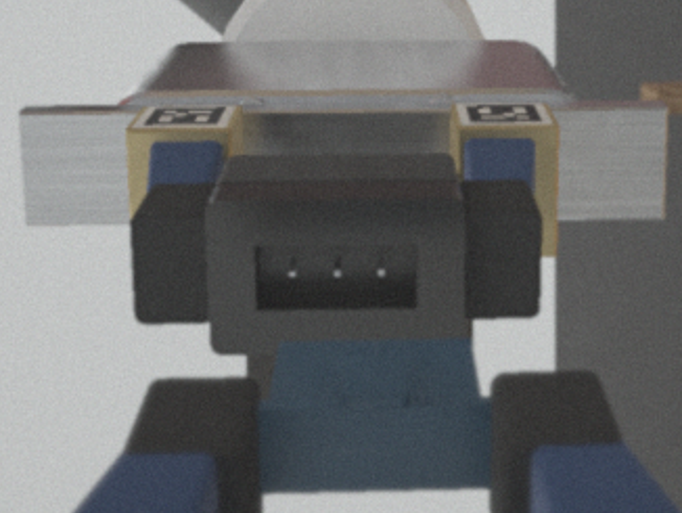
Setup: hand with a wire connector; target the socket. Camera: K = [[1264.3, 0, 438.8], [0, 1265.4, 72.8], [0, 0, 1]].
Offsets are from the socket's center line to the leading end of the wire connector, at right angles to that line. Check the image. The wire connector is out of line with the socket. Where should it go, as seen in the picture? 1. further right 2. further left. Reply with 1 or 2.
2

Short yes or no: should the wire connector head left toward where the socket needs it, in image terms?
Yes
